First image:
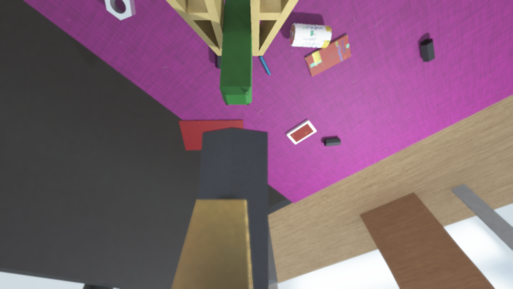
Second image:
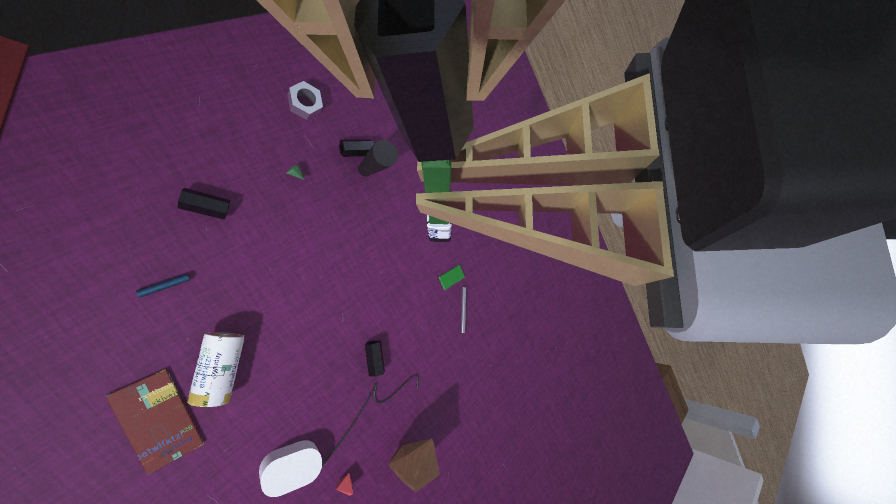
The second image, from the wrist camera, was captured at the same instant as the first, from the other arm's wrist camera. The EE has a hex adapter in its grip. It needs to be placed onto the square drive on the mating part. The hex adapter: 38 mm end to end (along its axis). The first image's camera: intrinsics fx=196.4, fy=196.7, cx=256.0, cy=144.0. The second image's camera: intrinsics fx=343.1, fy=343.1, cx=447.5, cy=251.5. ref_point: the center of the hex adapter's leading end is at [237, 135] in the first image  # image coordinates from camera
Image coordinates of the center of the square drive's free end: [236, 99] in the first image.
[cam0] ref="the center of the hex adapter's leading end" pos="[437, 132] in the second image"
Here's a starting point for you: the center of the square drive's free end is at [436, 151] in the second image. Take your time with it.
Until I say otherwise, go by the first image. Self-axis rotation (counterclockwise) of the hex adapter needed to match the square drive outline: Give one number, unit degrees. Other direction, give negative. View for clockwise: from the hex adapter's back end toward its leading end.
-2

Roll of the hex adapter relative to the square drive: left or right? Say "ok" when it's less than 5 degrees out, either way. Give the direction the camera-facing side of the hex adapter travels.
ok

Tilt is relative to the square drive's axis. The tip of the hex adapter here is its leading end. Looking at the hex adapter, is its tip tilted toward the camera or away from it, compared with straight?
toward

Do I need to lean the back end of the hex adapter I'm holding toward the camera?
Yes.

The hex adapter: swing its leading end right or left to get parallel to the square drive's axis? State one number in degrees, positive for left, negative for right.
0
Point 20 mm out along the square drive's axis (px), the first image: [234, 162]
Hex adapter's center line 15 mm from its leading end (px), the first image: [236, 187]
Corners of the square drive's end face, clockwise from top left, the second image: [424, 139], [449, 140], [448, 162], [423, 162]
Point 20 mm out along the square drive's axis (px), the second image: [435, 112]
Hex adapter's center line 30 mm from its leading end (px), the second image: [415, 46]
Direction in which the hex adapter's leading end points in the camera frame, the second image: [0.11, 0.22, 0.97]
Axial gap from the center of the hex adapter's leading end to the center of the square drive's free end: 12.1 mm
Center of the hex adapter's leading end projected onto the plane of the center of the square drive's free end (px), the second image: [437, 153]
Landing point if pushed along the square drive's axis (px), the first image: [238, 99]
